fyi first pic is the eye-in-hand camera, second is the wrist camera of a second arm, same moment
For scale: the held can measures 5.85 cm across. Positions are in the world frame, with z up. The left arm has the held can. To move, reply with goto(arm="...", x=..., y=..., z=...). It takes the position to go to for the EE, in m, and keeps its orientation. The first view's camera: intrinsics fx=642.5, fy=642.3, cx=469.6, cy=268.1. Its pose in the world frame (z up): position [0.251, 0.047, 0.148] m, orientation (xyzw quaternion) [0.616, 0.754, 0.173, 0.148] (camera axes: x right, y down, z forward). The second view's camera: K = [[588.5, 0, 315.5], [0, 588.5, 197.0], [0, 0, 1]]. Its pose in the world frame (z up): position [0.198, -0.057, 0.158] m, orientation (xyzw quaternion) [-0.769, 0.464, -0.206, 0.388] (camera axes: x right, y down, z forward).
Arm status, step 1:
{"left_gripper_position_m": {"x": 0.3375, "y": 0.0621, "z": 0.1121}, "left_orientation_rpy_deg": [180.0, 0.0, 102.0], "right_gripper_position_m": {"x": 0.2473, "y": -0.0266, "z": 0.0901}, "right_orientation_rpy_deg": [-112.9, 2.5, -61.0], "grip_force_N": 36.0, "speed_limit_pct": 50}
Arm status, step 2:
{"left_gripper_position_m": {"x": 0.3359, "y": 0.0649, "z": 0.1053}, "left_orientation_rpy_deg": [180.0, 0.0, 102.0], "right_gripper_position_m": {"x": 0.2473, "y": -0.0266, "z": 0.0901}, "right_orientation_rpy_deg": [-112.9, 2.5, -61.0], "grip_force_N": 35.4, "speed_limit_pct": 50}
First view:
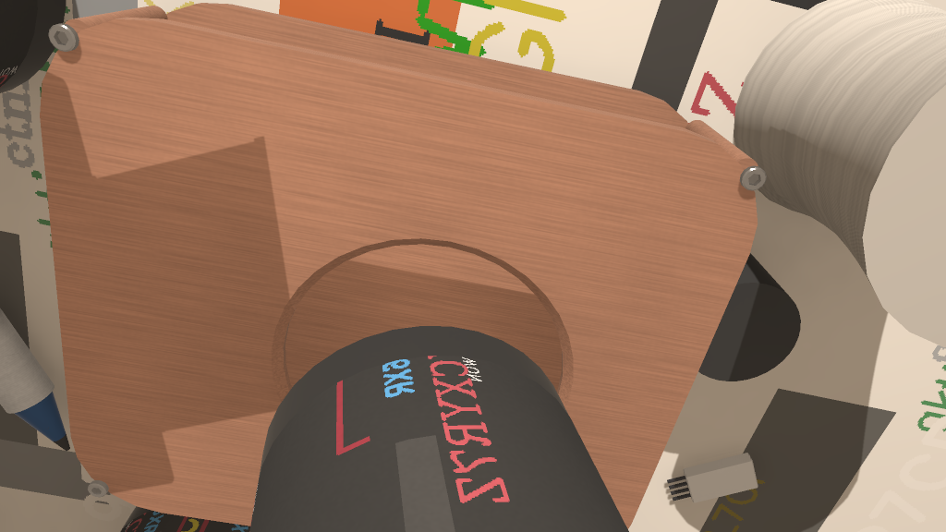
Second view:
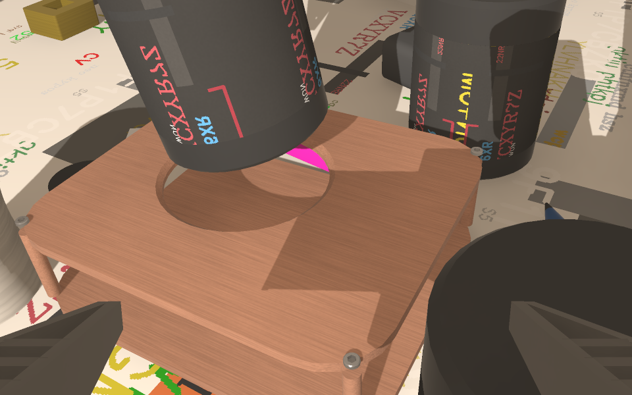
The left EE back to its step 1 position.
goto(arm="left", x=0.3375, y=0.0621, z=0.1121)
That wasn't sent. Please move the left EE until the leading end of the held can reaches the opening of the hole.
goto(arm="left", x=0.3289, y=0.0631, z=0.0905)
